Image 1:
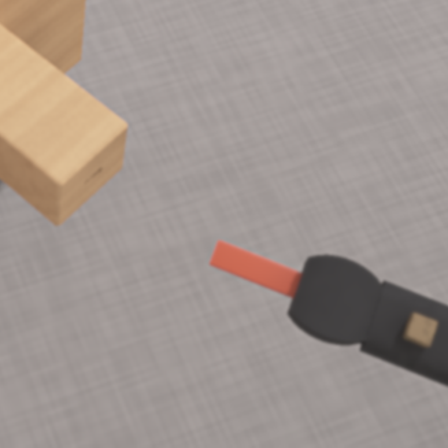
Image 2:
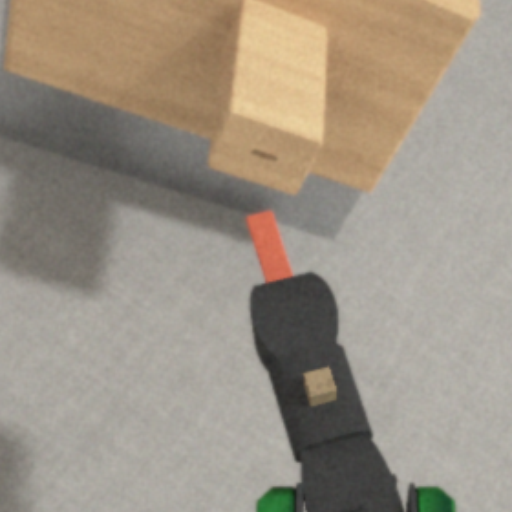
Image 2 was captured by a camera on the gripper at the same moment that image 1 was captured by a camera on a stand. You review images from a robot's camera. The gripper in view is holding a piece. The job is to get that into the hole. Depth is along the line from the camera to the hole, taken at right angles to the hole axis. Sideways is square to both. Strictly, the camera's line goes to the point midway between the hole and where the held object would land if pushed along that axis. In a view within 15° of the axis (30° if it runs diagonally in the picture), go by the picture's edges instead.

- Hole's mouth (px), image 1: [93, 176]
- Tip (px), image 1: [213, 252]
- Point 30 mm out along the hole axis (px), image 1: [257, 310]
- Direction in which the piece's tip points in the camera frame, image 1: [-0.92, -0.33, 0.21]
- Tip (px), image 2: [258, 215]
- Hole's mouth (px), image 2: [264, 155]
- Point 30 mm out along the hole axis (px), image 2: [250, 313]
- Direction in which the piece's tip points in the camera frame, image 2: [-0.29, -0.90, 0.32]
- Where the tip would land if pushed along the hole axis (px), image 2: [269, 94]
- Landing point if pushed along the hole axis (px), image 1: [83, 147]
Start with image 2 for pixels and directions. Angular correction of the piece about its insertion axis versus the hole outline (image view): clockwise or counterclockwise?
clockwise
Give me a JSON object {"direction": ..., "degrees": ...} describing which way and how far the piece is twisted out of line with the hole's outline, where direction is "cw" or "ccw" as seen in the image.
{"direction": "ccw", "degrees": 23}
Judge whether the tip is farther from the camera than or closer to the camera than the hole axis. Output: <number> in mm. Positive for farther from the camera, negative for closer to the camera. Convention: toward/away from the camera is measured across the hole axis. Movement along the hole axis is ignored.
-10.9
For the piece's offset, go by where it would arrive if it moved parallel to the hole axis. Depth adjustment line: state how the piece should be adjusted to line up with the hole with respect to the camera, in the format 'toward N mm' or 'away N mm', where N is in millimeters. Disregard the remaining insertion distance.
away 10.9 mm
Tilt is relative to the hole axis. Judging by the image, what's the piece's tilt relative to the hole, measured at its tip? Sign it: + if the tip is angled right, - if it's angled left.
-19°
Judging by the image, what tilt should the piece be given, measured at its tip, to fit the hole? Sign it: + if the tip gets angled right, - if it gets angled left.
19°
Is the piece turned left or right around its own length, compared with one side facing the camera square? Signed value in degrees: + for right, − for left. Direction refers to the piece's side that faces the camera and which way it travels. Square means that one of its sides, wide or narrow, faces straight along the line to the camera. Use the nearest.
+8
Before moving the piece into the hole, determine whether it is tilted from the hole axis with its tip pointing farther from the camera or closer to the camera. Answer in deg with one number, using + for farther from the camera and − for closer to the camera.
-7
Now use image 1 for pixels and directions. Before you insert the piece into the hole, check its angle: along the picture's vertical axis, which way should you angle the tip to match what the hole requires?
Up
